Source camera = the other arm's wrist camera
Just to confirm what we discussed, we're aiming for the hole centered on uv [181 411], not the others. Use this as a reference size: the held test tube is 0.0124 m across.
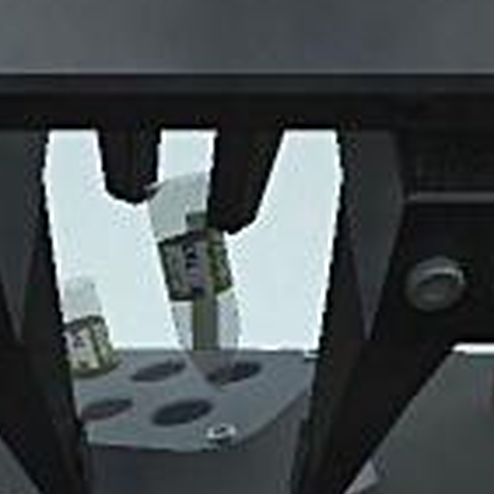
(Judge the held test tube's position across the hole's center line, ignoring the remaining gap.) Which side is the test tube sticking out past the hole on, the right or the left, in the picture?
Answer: right
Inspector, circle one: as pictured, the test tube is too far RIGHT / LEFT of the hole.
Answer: Right
